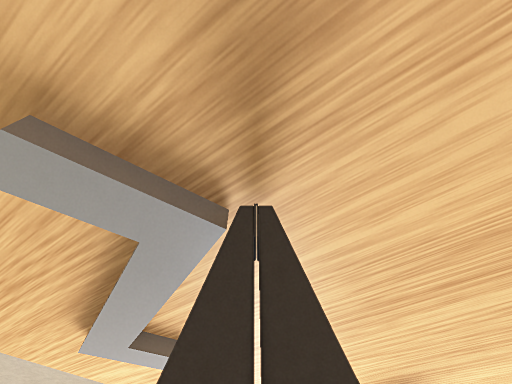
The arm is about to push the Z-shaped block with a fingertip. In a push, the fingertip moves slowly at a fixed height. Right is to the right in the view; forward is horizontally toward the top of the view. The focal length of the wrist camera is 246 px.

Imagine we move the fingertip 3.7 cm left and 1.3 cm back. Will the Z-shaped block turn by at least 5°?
Yes.

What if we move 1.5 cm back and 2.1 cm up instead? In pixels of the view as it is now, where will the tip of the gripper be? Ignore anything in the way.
(256, 279)
